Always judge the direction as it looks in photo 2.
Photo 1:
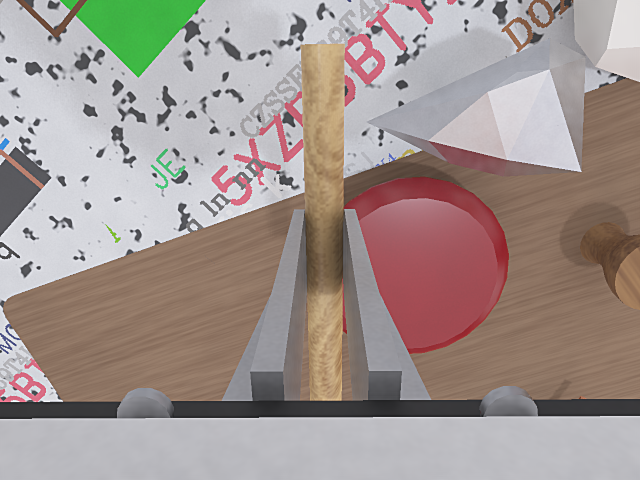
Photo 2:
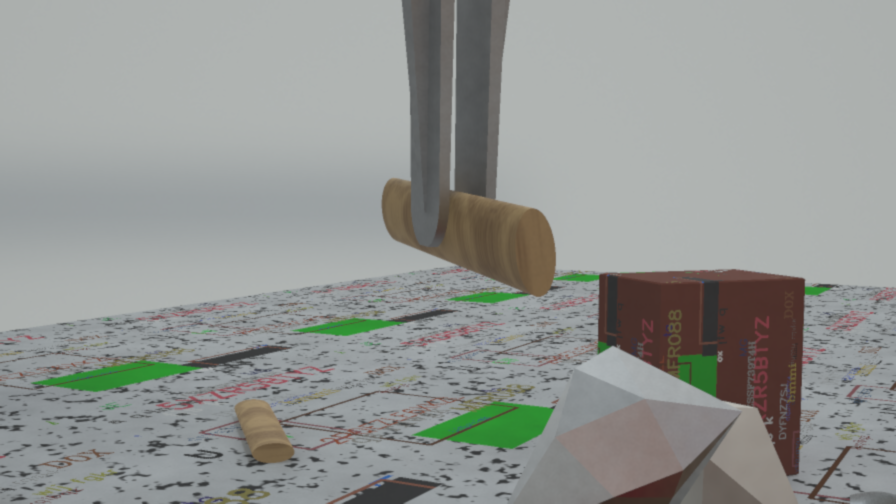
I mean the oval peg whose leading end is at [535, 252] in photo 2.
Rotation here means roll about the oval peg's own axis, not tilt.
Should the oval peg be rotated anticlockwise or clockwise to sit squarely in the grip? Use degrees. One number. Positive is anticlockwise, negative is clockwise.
-8.6

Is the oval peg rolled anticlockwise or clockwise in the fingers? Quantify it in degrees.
Anticlockwise, 8.6 degrees
